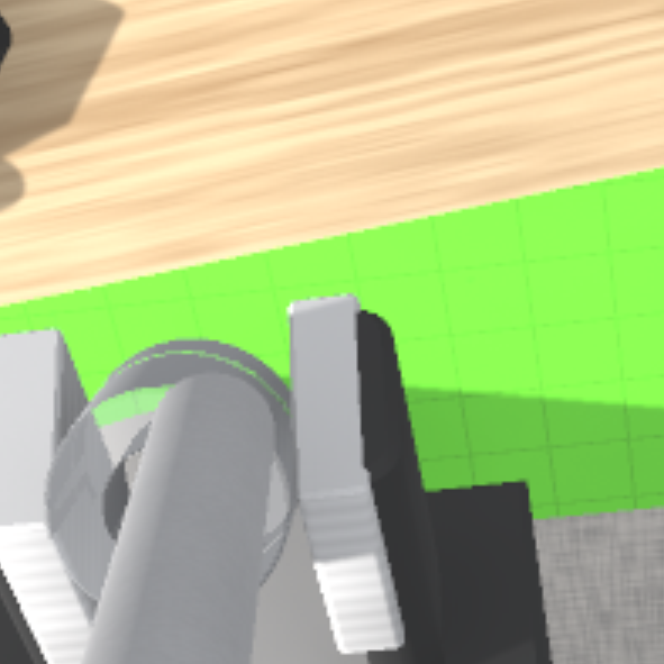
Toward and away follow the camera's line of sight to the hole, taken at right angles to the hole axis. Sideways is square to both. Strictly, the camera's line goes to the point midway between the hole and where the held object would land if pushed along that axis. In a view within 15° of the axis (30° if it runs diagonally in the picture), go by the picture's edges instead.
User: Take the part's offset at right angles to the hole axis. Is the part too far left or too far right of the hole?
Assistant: right

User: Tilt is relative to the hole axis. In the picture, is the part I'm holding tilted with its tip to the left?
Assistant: Yes

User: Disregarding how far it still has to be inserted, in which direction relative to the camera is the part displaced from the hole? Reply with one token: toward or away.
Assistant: toward

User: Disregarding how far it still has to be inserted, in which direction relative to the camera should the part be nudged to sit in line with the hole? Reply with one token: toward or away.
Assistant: away
